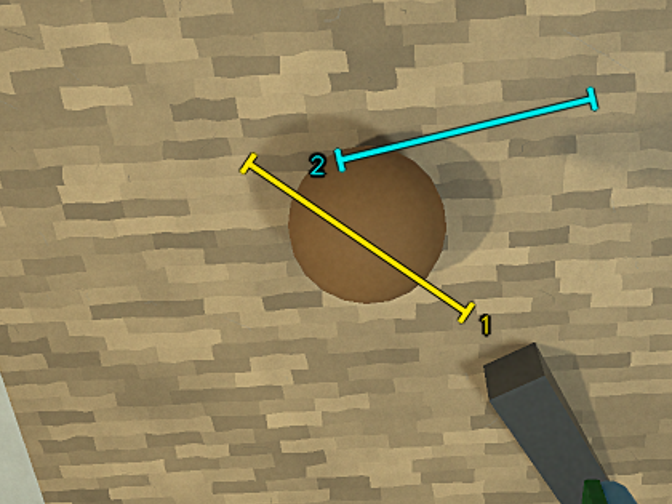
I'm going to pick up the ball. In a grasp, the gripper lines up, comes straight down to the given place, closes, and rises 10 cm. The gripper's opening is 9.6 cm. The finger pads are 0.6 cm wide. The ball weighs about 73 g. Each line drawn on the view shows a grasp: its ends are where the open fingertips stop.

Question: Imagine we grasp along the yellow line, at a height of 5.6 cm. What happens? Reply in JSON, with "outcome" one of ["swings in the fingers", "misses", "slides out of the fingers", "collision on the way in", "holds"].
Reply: {"outcome": "slides out of the fingers"}
